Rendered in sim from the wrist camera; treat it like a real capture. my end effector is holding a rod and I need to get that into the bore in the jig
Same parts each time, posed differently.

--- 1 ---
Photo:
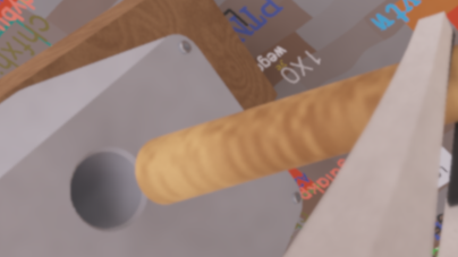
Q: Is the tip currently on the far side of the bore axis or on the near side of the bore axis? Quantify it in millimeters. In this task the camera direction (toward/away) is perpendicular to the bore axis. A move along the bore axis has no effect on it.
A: 0.8 mm to the far side
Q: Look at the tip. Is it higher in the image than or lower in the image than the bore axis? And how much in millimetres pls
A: 0.2 mm higher
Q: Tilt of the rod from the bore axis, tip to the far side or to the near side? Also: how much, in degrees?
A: 0°
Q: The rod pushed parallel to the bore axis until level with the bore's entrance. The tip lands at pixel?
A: (114, 186)
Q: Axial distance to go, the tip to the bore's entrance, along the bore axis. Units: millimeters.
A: 14.0 mm

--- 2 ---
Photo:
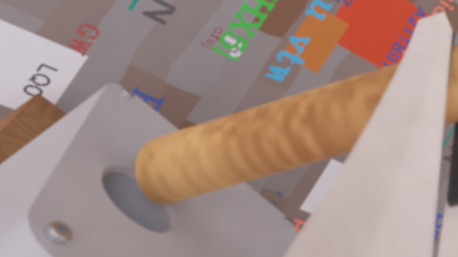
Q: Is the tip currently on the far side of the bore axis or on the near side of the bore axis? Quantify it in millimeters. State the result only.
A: 5.5 mm to the far side
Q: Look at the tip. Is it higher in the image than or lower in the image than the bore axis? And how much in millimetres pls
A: 1.6 mm higher
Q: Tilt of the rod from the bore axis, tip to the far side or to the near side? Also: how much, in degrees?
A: 27° to the far side
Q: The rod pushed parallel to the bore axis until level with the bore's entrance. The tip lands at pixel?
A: (144, 187)
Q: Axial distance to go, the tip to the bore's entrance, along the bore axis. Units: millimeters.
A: 5.6 mm

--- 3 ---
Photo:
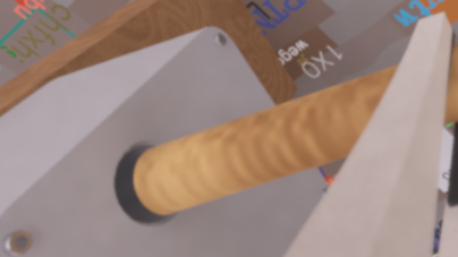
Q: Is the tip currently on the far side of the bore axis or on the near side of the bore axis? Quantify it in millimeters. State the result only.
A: 0.0 mm
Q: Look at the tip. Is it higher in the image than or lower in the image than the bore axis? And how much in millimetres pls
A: 0.2 mm lower
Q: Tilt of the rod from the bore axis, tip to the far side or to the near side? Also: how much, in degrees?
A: 1° to the near side
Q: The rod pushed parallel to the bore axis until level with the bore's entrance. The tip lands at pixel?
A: (153, 182)
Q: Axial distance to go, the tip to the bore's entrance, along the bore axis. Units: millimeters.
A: 2.7 mm

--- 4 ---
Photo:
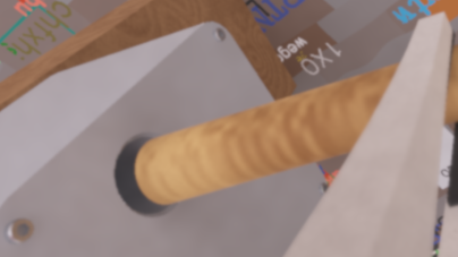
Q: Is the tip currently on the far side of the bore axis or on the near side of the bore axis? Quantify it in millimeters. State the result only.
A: 0.0 mm
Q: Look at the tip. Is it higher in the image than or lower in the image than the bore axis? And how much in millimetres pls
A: 0.0 mm
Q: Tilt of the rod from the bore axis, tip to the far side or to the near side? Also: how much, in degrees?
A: 0°
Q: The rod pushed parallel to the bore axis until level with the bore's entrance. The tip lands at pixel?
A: (153, 173)
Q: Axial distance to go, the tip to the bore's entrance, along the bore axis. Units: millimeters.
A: 3.3 mm

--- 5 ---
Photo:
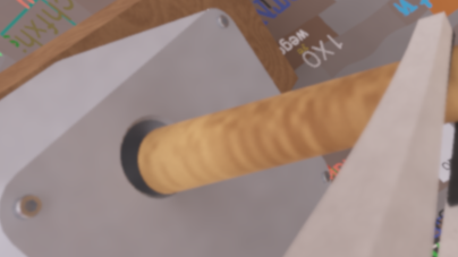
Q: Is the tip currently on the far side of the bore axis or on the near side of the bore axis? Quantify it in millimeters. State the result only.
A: 0.8 mm to the far side
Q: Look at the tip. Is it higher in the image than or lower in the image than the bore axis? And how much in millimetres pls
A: 1.6 mm lower
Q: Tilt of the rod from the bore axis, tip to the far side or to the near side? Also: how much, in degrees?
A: 1° to the far side
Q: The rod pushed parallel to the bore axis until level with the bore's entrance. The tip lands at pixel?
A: (162, 161)
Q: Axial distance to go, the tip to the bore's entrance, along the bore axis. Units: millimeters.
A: 1.4 mm

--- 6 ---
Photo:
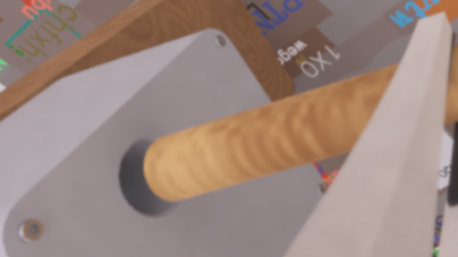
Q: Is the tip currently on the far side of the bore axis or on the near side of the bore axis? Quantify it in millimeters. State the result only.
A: 2.5 mm to the near side
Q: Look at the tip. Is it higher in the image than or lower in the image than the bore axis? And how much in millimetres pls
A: 0.7 mm higher
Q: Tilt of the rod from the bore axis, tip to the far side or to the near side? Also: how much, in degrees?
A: 2° to the far side
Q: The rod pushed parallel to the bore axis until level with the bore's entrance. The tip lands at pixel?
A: (146, 175)
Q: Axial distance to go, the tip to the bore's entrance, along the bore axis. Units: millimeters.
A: 7.7 mm

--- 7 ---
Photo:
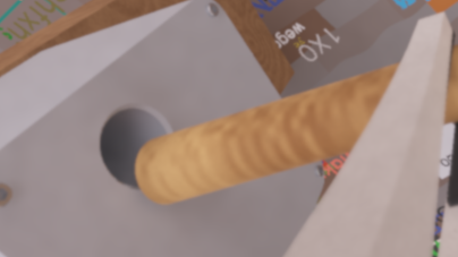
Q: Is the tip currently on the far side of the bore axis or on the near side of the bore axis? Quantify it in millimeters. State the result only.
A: 3.5 mm to the far side
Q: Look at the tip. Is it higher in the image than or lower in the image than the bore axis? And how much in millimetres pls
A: 7.0 mm lower
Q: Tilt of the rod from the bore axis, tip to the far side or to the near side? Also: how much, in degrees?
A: 0°
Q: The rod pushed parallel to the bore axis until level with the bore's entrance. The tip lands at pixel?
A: (161, 171)
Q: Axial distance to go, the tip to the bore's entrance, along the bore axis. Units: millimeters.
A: 1.1 mm

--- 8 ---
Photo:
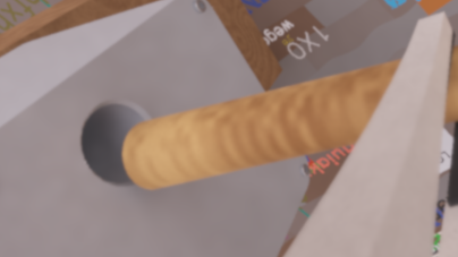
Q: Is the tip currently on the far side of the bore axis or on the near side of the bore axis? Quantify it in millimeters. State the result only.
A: 2.6 mm to the far side
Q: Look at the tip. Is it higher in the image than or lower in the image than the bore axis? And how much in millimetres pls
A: 4.6 mm lower
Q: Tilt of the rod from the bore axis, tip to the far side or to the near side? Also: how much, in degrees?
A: 1° to the near side
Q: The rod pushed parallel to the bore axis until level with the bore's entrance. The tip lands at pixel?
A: (137, 158)
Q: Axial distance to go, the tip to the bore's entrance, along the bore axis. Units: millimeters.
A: 3.9 mm
